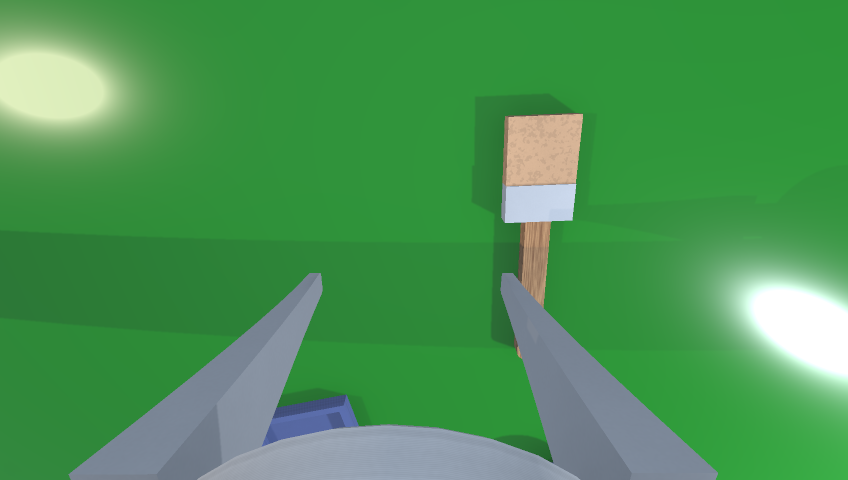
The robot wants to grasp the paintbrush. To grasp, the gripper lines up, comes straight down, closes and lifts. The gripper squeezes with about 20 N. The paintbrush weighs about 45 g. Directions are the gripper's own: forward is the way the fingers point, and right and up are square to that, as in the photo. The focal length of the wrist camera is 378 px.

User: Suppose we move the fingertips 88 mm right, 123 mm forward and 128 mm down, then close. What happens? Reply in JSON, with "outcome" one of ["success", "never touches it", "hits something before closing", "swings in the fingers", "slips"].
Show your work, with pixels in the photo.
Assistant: Open fingertips: (478, 349) and (566, 349)
Their height above the table: 5 mm
Way in: clear.
The fingers overlap it by 7 mm from their tips.
Width at the pads: 17 mm
Once gripped, the pads press on it head-on.
Weight: about 45 g
Center of mass: (535, 223), 112 mm horizontally from the middle of where it's gripped
The pads can hold that.
Answer: {"outcome": "success"}

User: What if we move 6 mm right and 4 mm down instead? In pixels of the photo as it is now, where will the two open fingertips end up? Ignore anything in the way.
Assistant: (338, 289) and (516, 290)

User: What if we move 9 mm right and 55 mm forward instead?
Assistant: (363, 234) and (498, 234)

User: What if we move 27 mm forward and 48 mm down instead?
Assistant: (343, 338) and (483, 338)

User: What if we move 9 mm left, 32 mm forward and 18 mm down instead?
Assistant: (322, 283) and (467, 283)
